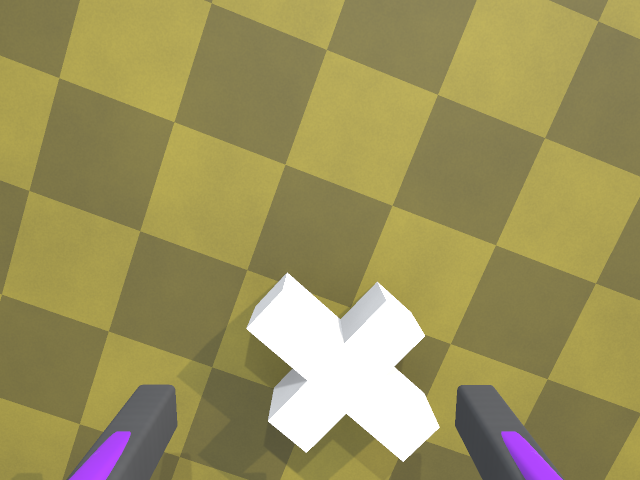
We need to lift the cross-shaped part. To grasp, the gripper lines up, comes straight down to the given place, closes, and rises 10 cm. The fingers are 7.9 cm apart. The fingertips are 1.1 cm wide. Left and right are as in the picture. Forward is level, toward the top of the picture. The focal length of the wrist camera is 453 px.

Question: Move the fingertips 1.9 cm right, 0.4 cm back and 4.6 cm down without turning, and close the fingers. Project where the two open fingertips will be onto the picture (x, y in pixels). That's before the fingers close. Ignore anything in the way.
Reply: [264, 350] and [468, 351]

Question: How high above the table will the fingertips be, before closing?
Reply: 0.7 cm

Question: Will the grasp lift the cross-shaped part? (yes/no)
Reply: yes
